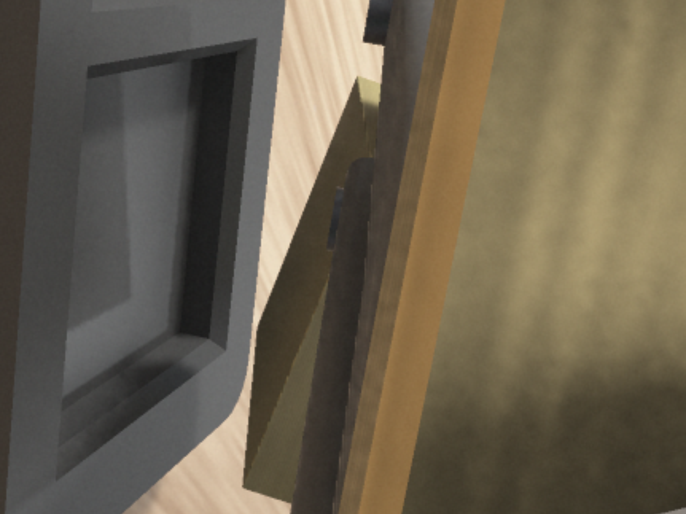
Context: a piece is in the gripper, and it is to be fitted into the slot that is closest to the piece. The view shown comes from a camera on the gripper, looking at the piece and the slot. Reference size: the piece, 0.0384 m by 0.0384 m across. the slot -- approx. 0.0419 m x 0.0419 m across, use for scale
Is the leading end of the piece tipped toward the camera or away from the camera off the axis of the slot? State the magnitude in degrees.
toward, 25 deg

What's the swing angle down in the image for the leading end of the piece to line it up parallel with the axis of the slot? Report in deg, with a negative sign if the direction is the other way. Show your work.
Leading end at (305, 261)
10 mm back along its center line: (383, 288)
If it were straight, that would be at (385, 278)
The difference has a component of 10.8 px down in the image
At about 8.56 px/mm, that's 10.8 / 8.56 = 1.3 mm
Its tail end leans asin(1.3 / 10) = 7° that way, so its leading end points up in the image
So: +7

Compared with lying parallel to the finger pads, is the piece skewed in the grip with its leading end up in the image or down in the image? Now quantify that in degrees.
up, 11 deg

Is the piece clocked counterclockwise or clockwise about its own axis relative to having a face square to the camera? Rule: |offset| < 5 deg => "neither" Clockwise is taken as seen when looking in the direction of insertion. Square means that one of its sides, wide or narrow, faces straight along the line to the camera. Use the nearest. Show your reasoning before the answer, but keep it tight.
Across its leading end, its midline runs from (250, 397) to (363, 115)
Square to the camera, that would run from (251, 418) to (356, 109)
So it's rolled about 22° counterclockwise
So: counterclockwise

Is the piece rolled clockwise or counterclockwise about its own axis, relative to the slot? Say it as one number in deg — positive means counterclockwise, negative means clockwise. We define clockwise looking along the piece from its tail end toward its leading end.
+3

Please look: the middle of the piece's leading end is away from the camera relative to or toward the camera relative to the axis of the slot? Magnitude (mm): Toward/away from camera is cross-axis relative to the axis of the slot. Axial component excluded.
toward, 0.5 mm

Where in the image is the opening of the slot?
(168, 233)

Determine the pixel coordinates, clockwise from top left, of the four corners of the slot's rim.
(95, 83), (250, 53), (221, 342), (66, 457)

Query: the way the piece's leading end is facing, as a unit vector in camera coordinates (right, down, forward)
[-0.93, -0.34, -0.11]

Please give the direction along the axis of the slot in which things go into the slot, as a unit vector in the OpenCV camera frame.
[-0.94, -0.15, 0.31]

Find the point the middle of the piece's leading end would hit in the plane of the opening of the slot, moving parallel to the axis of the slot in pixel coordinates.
(167, 232)
